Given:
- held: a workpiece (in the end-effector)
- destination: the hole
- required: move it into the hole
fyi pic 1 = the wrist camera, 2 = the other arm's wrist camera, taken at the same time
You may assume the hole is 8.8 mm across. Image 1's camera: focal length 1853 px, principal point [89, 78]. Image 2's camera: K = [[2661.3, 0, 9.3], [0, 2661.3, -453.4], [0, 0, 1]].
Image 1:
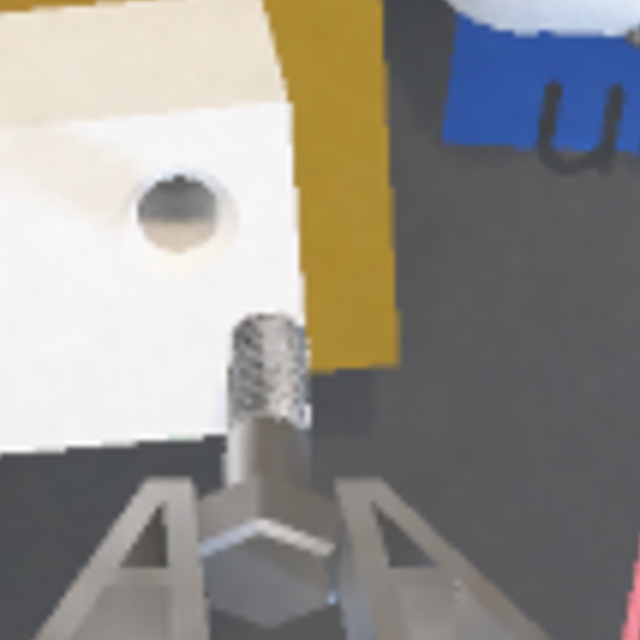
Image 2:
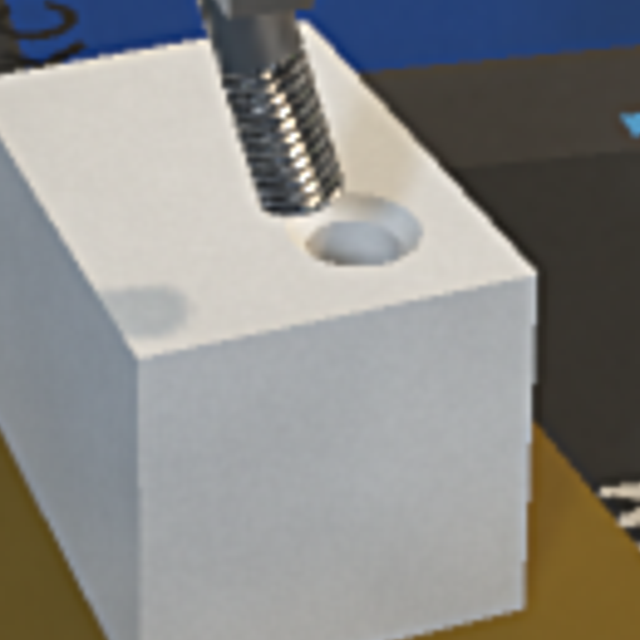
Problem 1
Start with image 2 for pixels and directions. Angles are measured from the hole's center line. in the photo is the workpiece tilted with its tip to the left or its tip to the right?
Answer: right

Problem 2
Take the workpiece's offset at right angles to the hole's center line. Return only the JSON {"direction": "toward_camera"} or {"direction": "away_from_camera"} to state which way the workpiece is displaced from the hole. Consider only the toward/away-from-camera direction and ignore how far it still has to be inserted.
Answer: {"direction": "toward_camera"}

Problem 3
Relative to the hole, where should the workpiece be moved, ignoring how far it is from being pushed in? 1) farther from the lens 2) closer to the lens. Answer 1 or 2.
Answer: 1

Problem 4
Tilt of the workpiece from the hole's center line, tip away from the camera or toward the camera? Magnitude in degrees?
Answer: 0 deg
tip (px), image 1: [268, 336]
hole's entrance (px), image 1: [179, 222]
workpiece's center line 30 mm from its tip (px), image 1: [265, 575]
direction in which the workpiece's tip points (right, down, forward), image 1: [0.09, -0.58, 0.81]
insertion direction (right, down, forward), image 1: [0.00, -0.36, 0.93]
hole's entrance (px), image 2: [354, 229]
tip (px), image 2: [302, 194]
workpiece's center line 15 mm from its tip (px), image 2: [257, 44]
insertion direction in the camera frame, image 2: [0.02, 0.95, 0.30]
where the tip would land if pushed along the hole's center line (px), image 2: [300, 292]
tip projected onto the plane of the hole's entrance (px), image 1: [260, 290]
